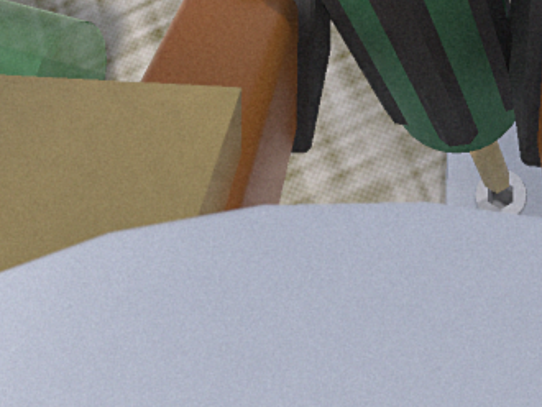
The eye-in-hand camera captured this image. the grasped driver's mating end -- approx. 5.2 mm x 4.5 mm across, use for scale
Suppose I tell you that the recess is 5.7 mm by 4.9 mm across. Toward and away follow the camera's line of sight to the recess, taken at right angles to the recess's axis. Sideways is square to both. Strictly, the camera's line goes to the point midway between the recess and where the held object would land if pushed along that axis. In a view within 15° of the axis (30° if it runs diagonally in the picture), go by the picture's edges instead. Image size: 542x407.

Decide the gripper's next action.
Move the grasped driver 0.7 mm to the left. Then slide it straight in.
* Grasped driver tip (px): [497, 179]
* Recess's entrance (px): [500, 194]
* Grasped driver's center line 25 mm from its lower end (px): [480, 138]
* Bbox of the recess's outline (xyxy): [487, 180, 513, 208]
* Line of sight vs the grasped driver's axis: 16.7 degrees
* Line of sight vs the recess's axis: 16.7 degrees
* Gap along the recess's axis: 8.3 mm
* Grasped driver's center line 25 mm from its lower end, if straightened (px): [475, 138]
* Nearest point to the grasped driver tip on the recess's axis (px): [494, 182]
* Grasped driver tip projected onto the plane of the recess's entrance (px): [503, 191]
